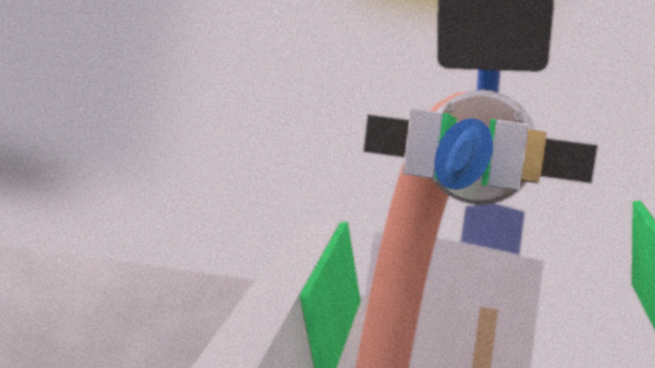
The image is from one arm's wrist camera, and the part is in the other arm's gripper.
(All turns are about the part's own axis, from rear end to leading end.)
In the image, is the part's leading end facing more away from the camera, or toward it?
Toward
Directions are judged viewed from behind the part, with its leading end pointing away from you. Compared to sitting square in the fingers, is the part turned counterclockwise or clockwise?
Counterclockwise
